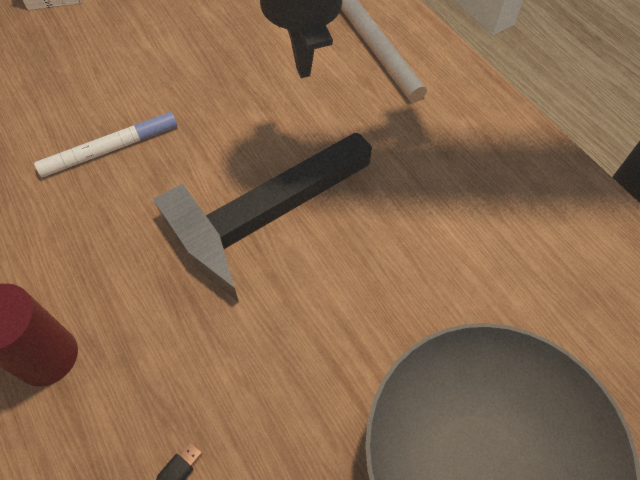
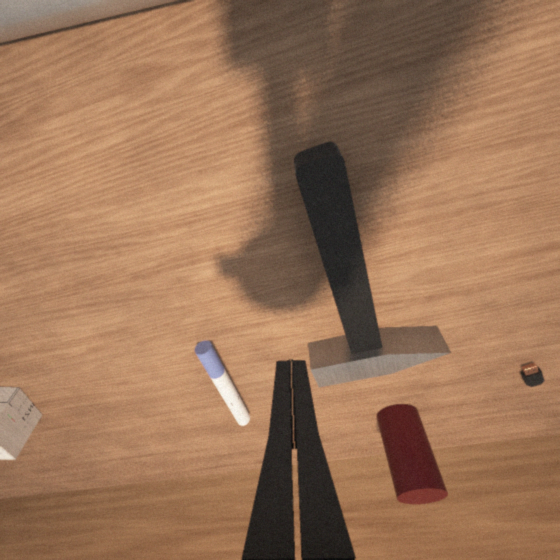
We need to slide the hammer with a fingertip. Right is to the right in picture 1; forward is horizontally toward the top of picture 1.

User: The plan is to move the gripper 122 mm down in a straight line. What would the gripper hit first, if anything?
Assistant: The table
